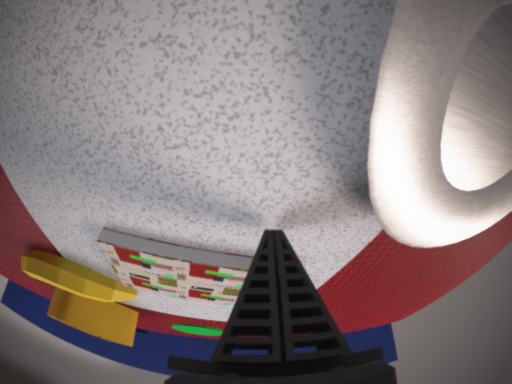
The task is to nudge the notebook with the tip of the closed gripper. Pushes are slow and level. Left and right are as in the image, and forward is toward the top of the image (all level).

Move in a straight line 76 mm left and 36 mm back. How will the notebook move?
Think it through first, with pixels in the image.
The push goes from (272, 234) to (159, 260).
In the image, it goes mostly left.
The center of mass is at (191, 279).
The push's line passes above the center of mass.
Pushing left, above the center of mass, turns it counterclockwise.
Answer: It slides, and turns counterclockwise by about 20° (seen from above).

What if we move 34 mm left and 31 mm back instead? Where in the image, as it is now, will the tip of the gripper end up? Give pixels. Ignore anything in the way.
(216, 261)

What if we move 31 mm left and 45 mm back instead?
(224, 270)

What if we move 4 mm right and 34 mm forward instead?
(288, 187)

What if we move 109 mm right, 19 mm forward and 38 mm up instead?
(474, 258)
